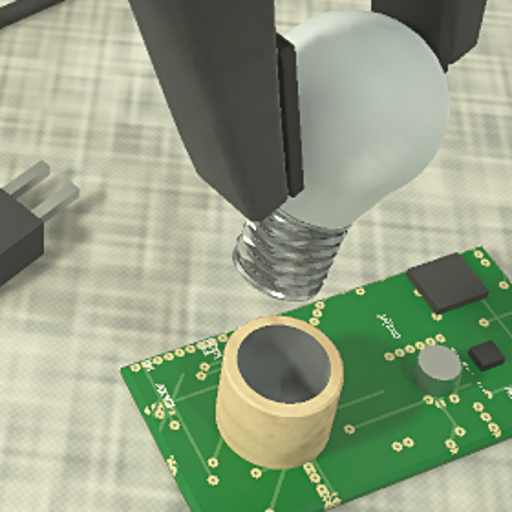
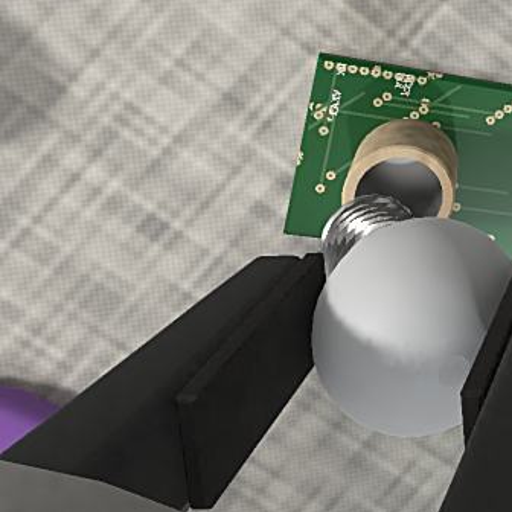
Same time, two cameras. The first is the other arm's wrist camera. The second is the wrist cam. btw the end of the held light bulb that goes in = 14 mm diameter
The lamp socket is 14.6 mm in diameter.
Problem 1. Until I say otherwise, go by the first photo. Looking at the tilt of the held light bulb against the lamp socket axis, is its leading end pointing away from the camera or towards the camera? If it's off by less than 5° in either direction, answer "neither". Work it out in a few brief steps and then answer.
Leading end at (275, 271)
30 mm back along its center line: (351, 103)
If it were straight, that would be at (301, 126)
The difference has a component of 41.6 px away from the camera
At about 5.15 px/mm, that's 41.6 / 5.15 = 8.1 mm
Its tail end leans asin(8.1 / 30) = 16° that way, so its leading end points towards the camera
So: Towards
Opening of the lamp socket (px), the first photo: (283, 363)
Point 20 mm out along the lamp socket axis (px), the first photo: (300, 282)
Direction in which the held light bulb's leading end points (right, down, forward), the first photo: [-0.26, 0.85, 0.46]
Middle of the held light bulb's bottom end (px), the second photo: (367, 237)
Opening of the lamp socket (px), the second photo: (399, 197)
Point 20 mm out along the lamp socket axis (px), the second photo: (386, 249)
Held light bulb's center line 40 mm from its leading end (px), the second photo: (446, 360)
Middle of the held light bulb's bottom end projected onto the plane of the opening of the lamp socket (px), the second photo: (382, 183)
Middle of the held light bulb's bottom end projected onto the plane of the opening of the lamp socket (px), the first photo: (259, 358)
